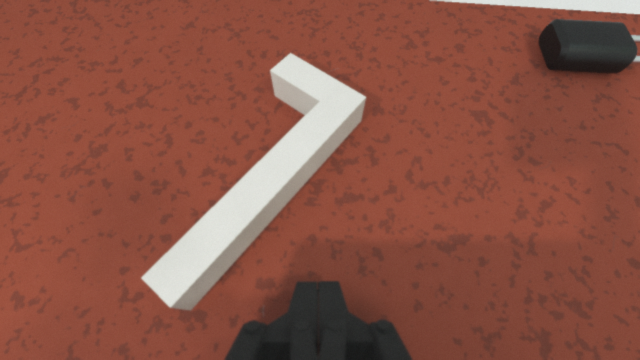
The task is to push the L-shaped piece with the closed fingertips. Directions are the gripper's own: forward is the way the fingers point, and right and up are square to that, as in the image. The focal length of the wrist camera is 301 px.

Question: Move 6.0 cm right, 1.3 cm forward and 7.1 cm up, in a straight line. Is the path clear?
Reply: Yes.
